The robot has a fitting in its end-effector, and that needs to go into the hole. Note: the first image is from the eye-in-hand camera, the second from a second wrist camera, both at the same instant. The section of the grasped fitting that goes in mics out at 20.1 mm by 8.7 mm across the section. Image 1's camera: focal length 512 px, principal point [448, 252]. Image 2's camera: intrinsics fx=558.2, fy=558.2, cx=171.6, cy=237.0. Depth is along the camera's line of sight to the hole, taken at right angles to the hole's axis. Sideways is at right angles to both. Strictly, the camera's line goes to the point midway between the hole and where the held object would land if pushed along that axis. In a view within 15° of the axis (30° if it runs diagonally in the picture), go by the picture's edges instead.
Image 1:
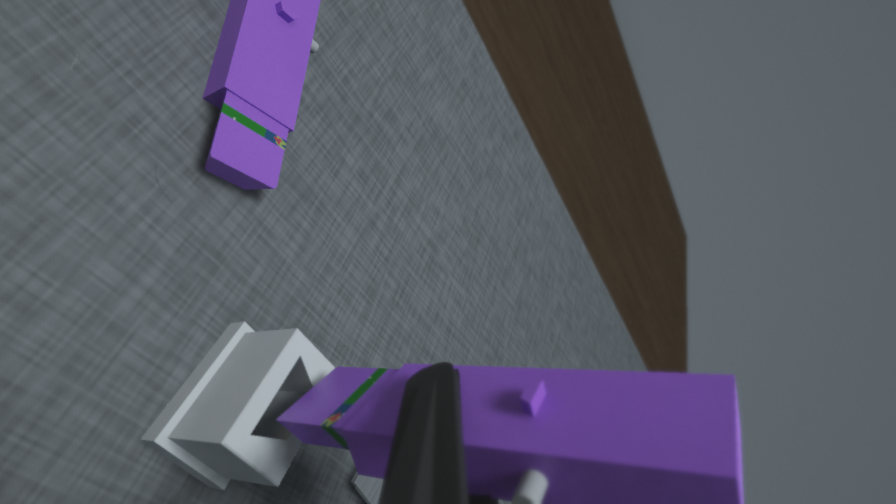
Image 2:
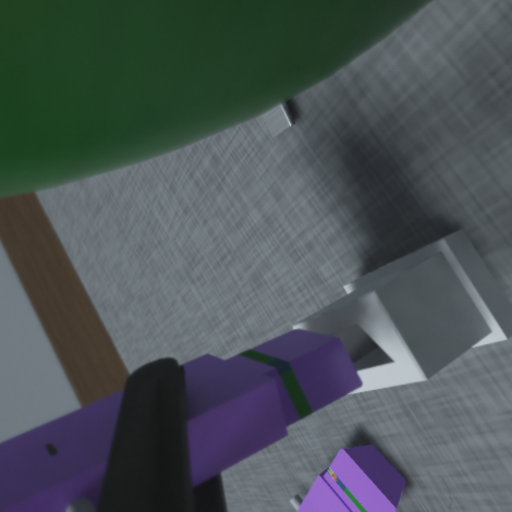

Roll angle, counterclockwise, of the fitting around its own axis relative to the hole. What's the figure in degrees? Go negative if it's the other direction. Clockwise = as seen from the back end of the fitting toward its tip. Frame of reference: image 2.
-21.8
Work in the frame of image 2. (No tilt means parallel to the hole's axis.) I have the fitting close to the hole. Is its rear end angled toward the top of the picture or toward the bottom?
Top
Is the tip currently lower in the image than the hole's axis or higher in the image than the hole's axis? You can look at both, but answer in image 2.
Higher
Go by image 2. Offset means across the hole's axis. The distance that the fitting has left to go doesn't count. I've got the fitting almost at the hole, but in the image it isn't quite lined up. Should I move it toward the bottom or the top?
bottom
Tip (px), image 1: [313, 407]
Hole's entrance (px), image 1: [289, 404]
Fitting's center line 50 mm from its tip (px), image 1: [524, 428]
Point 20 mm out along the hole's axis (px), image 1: [353, 406]
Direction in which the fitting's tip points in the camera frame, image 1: [-0.86, 0.08, 0.50]
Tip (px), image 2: [323, 352]
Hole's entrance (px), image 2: [349, 350]
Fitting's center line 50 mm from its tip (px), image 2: [90, 464]
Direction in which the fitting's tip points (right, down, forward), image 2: [0.86, -0.27, 0.42]
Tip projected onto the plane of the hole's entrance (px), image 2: [342, 340]
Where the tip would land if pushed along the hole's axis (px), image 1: [296, 407]
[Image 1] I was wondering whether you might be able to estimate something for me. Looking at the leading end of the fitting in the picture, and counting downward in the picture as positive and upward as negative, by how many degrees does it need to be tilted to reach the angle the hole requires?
+2.4°
